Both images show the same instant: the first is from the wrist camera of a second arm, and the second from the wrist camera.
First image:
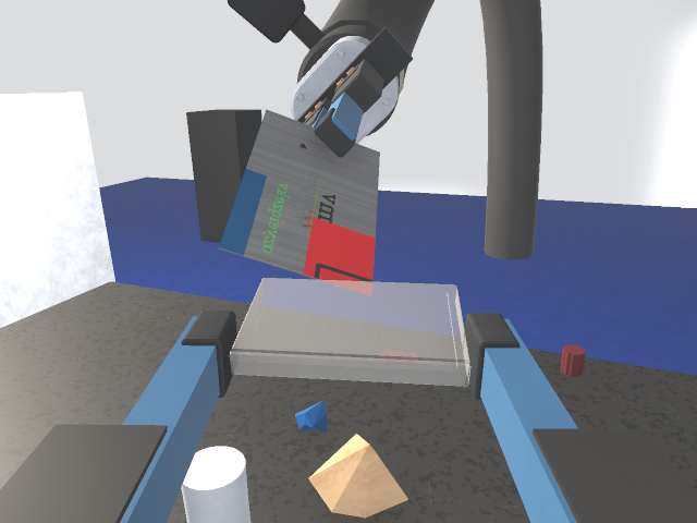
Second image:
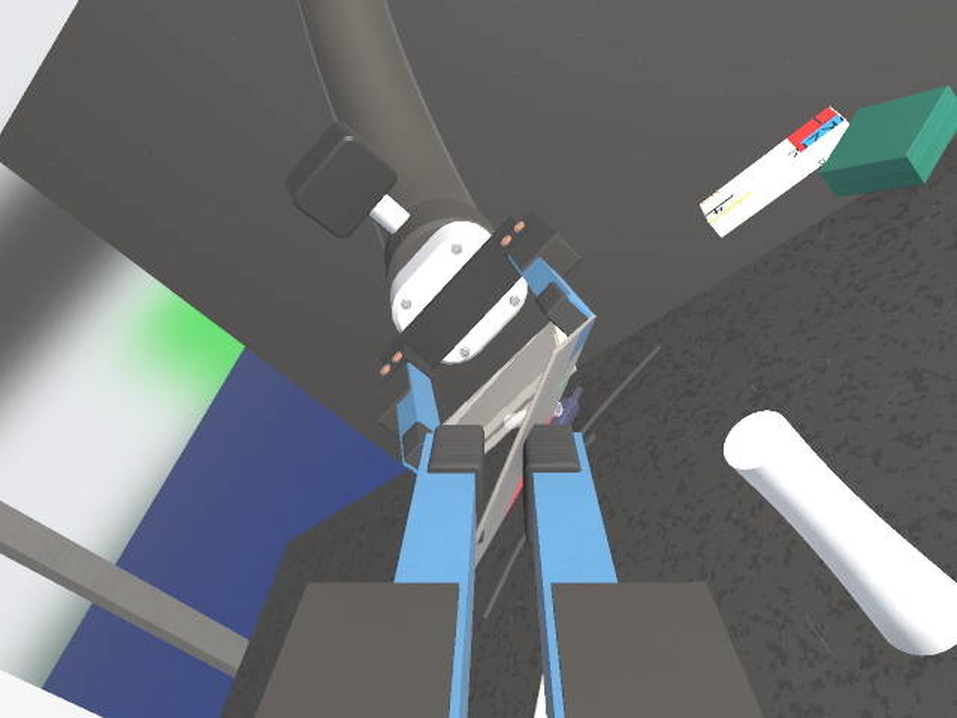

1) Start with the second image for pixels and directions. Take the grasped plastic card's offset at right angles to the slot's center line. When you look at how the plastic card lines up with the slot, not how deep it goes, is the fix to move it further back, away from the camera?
Yes
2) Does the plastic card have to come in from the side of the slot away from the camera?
No
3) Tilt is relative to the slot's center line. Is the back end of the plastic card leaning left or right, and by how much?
Left, 10°
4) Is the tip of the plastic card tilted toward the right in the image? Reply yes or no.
yes
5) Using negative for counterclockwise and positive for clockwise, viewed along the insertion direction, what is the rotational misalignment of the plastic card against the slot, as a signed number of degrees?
-23°
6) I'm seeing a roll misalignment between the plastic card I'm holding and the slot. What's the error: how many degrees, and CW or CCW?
23° CCW
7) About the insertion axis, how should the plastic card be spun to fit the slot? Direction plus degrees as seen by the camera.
CW 23°
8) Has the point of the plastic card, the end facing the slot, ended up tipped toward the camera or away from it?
Away from it
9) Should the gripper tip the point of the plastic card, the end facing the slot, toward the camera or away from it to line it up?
Toward the camera
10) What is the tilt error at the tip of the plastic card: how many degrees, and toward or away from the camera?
13° away from the camera
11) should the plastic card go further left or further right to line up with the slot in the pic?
further left
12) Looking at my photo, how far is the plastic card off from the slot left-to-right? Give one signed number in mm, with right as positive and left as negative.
+17.6 mm
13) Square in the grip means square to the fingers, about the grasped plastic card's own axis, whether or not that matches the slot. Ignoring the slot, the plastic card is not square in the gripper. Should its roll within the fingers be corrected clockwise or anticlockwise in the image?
Anticlockwise
